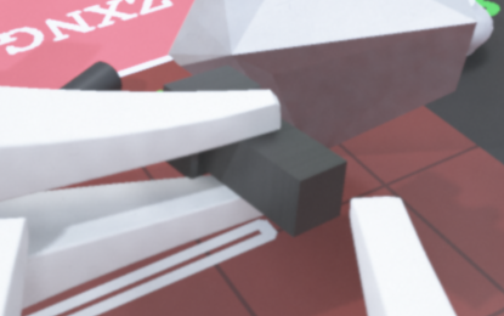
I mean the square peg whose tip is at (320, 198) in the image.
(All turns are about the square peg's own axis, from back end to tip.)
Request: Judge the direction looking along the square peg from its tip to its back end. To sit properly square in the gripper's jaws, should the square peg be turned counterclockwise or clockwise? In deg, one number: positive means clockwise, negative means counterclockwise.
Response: -10
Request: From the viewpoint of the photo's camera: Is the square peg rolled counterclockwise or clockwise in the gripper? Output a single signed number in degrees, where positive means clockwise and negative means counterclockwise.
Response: 10
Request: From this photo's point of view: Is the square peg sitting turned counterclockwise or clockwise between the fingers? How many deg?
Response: Clockwise, 10°
